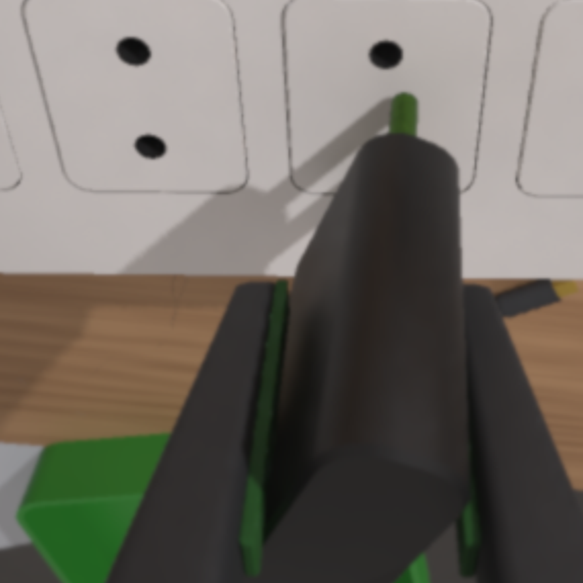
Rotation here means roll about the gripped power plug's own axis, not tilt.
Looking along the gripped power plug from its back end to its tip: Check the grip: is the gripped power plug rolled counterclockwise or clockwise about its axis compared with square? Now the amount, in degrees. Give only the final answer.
22 deg clockwise
